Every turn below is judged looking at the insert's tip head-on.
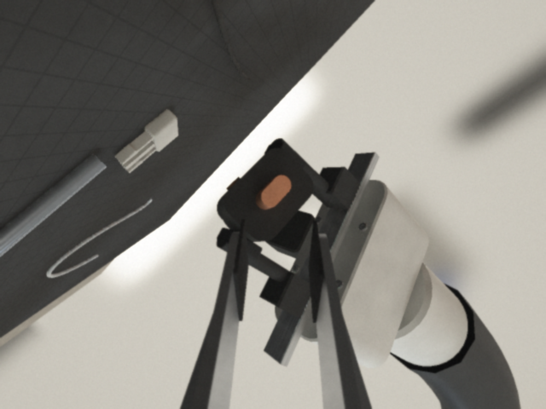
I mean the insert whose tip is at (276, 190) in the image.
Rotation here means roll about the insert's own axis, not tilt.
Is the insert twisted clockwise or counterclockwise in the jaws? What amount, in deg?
Clockwise, 15°
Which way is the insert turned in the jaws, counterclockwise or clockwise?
Clockwise
